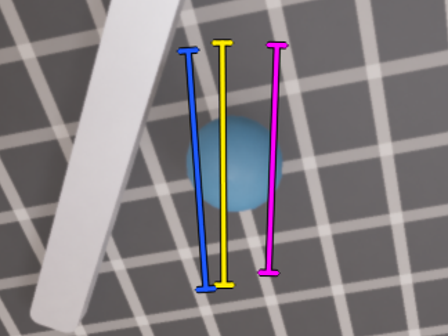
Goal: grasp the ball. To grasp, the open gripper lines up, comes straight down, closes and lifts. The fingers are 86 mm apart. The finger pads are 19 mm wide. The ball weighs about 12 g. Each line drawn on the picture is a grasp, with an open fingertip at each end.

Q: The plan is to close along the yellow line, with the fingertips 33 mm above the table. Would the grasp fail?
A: Yes.
